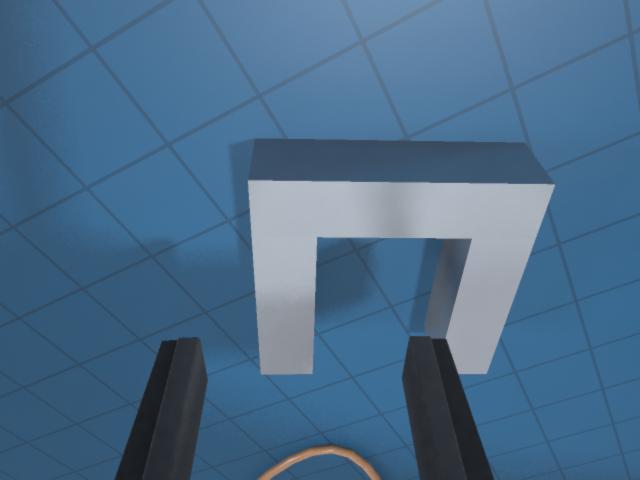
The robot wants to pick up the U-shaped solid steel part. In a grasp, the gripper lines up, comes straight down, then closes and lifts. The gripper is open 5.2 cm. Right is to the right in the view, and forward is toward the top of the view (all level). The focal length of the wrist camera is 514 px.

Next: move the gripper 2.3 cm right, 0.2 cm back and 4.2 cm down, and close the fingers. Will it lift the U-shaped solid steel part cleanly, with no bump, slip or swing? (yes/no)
no

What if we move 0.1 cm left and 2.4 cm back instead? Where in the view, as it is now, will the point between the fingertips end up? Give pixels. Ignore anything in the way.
(302, 412)

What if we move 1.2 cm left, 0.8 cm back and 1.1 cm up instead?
(259, 412)
